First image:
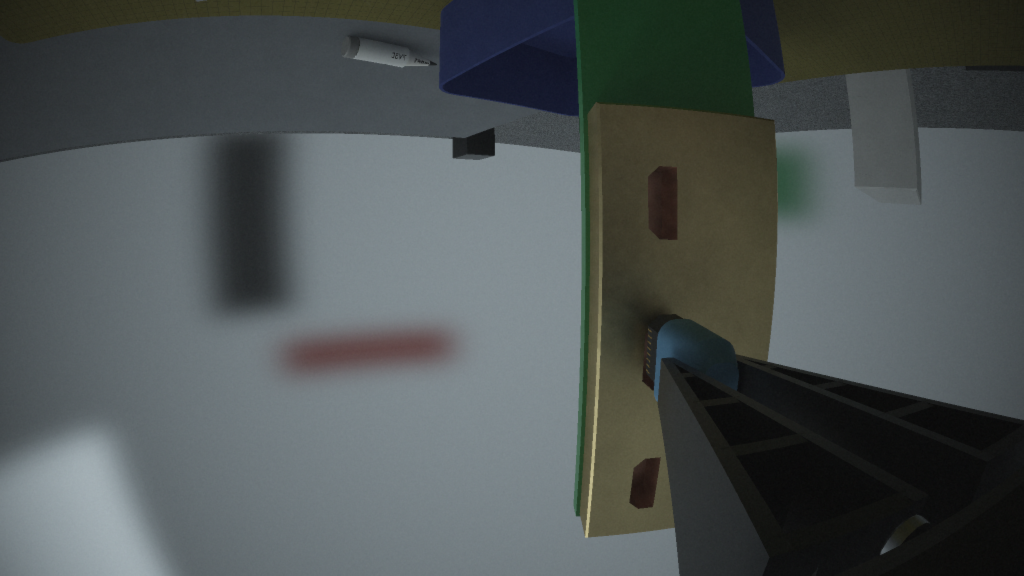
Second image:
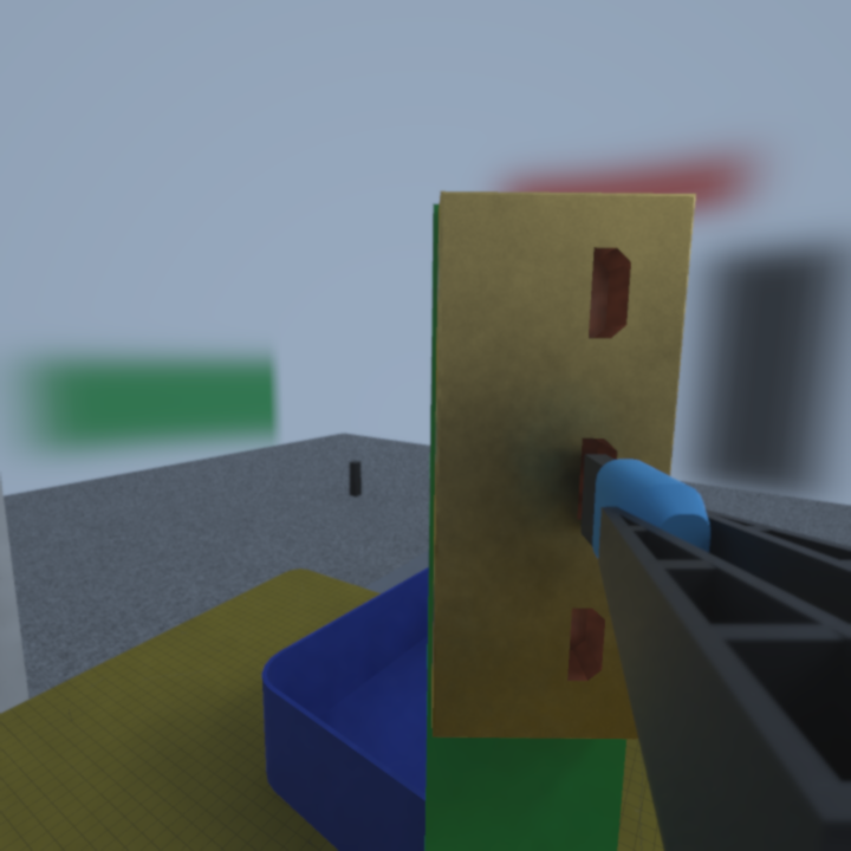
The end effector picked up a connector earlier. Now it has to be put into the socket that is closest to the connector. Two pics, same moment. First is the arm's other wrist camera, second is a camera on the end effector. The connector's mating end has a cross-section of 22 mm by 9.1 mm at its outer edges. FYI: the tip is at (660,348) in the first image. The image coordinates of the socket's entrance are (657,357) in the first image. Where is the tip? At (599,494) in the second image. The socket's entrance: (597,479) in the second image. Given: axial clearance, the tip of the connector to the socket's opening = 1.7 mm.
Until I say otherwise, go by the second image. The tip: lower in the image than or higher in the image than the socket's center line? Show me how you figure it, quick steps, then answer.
Tip at (599,494), socket at (597,479)
Gap along the axis ≈ 1.7 mm
Pushed straight in, it lands at (597,492)
Its miss has a component of 12.9 px toward the bottom of the picture
Scale that way ≈ 3.57 px/mm
Offset = 12.9 / 3.57 = 3.6 mm
=> Lower
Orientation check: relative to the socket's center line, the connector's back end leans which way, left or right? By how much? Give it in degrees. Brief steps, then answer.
Tip at (599,494)
10 mm back along its center line: (613,505)
If it were straight, that would be at (613,505)
The difference has a component of 0.0 px right
At about 4.02 px/mm, that's 0.0 / 4.02 = 0.0 mm
Its back end leans asin(0.0 / 10) = 0° that way
=> 0 degrees
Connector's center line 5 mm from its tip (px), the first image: (665,353)
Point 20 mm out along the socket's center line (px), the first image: (680,379)
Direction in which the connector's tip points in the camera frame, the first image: [0.00, -0.15, 0.99]
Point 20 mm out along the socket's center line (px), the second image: (628,502)
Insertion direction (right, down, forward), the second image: [0.00, -0.15, 0.99]
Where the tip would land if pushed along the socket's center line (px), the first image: (658,346)
